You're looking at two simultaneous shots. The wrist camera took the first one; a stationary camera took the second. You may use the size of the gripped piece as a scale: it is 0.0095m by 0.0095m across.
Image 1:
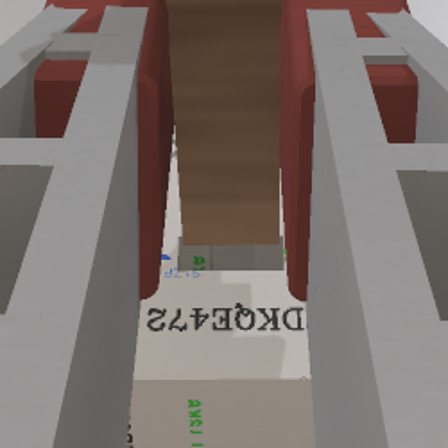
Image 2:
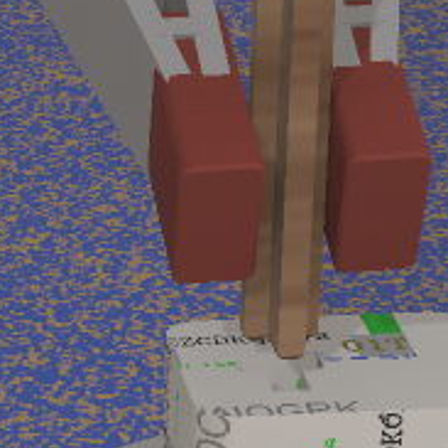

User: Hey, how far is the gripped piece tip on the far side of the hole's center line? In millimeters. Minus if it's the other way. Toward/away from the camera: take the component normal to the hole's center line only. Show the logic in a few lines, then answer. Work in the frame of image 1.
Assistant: Image 1: tip at (231, 211), hole at (231, 227)
Image 2: tip at (283, 346), hole at (283, 373)
Let g be the gap along the axis, d the offset away from image 1's camera, and s the offset to the right in image 1
s ≈ 0.1 mm
In image 1 it looks 1.6 mm out along the axis: 0.62 g + 0.79 d = 1.6
In image 2 it looks 3.4 mm out along the axis: 0.91 g - 0.39 d - 0.1 s = 3.4
Solving: g = 3.5 mm, d = -0.7 mm
Answer: -0.7
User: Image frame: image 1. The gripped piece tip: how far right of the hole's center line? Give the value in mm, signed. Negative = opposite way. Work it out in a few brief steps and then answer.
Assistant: Tip at (231, 211), hole at (231, 227)
Gap along the axis ≈ 3.5 mm
Pushed straight in, it lands at (232, 232)
Its miss has a component of 0.7 px right
Scale that way ≈ 9.63 px/mm
Offset = 0.7 / 9.63 = 0.1 mm
Answer: 0.1
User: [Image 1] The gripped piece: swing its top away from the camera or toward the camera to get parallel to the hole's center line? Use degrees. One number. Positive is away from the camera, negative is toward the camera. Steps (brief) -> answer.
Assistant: If it were straight, the gripped piece would be seen about 39° from end-on
It's seen about 39° from end-on
Its top leans 39 - 39 = 0°
Answer: 0
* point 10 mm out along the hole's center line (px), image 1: (229, 164)
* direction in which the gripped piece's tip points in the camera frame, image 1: [0.02, 0.76, 0.65]
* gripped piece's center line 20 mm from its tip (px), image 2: (290, 197)
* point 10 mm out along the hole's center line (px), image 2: (287, 300)
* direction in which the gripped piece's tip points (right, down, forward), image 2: [0.01, 0.91, 0.41]
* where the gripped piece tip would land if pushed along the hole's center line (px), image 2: (282, 371)
